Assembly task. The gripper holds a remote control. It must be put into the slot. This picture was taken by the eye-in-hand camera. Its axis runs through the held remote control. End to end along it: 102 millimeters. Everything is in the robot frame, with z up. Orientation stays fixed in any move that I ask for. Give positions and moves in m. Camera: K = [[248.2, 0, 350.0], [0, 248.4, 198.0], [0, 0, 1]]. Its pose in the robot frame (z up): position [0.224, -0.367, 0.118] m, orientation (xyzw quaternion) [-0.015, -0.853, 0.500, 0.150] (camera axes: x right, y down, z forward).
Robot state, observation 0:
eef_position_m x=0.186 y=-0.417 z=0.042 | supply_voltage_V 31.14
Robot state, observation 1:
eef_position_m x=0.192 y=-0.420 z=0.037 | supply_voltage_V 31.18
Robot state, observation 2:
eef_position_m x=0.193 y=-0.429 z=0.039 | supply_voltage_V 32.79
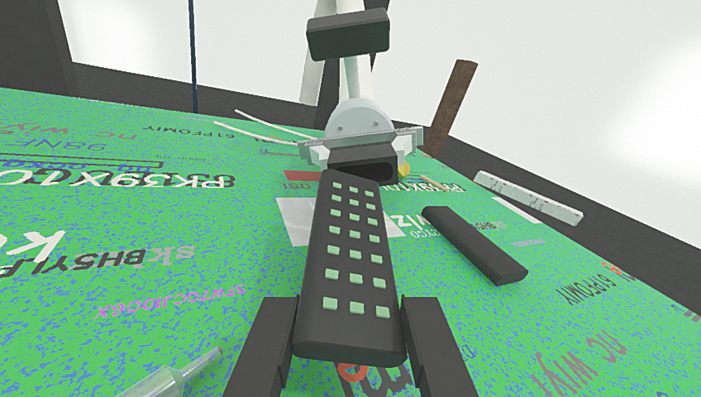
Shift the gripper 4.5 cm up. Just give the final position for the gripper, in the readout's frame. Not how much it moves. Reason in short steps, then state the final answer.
Now at x=0.193 y=-0.429 z=0.039
Move by x=0.000 y=0.000 z=0.045
x: 0.193 + 0.000 = 0.193
y: -0.429 + 0.000 = -0.429
z: 0.039 + 0.045 = 0.084
Answer: x=0.193 y=-0.429 z=0.084
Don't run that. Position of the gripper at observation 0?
x=0.186 y=-0.417 z=0.042
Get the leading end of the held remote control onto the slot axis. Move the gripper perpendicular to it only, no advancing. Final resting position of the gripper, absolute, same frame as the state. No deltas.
x=0.185 y=-0.427 z=0.044
